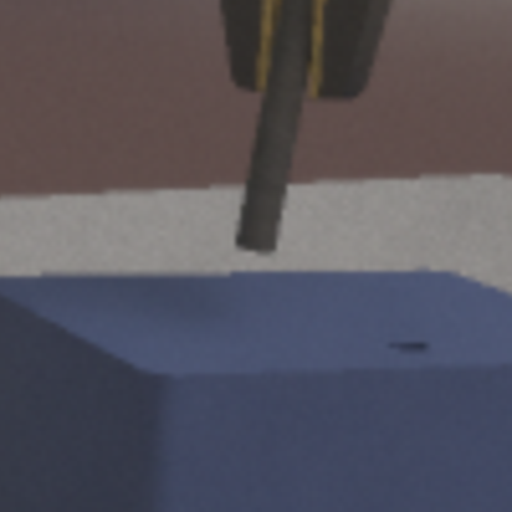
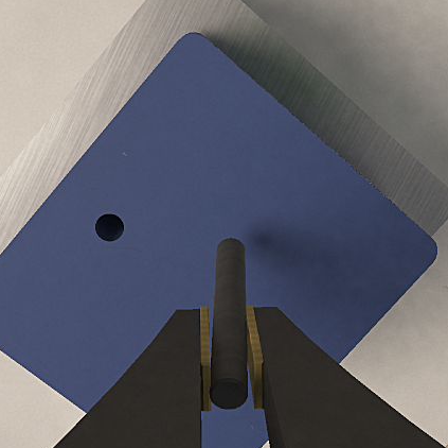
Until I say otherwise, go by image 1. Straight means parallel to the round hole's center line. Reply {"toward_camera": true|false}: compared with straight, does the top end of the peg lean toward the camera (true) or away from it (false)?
{"toward_camera": false}
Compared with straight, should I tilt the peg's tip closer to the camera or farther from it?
Farther from the camera.
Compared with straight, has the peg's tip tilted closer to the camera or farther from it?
Closer to the camera.
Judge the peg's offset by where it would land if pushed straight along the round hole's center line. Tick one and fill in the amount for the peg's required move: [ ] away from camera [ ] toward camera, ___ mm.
Toward camera, 10 mm
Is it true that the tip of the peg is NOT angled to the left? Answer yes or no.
no
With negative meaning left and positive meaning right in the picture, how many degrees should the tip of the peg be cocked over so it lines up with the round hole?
6.7°
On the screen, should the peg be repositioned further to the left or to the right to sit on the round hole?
It should be repositioned further to the right.
